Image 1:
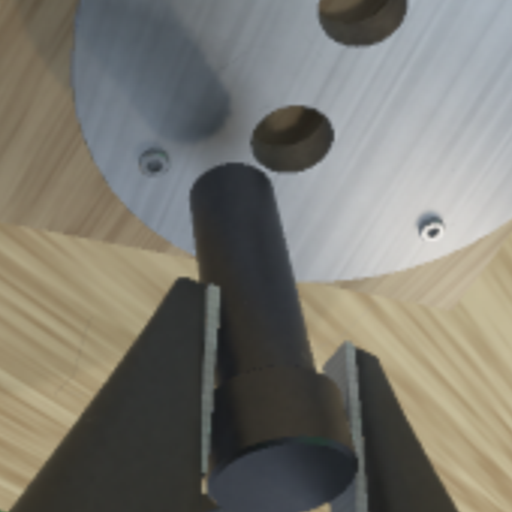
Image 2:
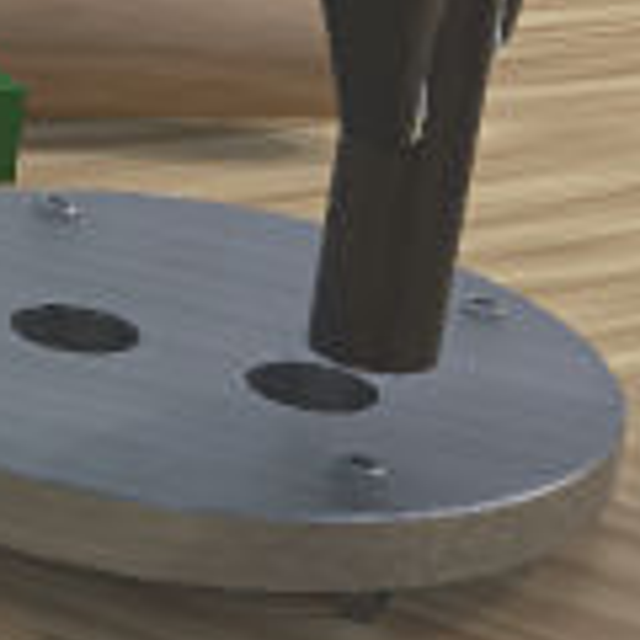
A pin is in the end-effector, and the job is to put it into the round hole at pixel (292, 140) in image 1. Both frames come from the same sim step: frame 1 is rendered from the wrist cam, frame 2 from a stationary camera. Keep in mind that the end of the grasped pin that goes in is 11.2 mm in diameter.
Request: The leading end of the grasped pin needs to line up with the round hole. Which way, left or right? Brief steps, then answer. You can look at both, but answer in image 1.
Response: Tip at [231, 196], round hole at [292, 140]
Gap along the axis ≈ 7.4 mm
Pushed straight in, it lands at [225, 162]
Its miss has a component of 70.5 px left
Scale that way ≈ 7.33 px/mm
Offset = 70.5 / 7.33 = 9.6 mm
=> Right
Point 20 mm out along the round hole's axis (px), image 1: [320, 239]
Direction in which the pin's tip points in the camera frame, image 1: [-0.15, -0.73, 0.67]
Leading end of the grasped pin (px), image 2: [372, 348]
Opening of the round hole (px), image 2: [312, 386]
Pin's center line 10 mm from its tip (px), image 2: [391, 234]
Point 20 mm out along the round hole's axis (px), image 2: [348, 165]
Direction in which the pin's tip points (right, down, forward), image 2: [-0.14, 0.92, 0.35]
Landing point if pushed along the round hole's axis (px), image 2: [358, 431]
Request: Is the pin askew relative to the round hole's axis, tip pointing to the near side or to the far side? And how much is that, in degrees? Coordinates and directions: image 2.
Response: 0 deg
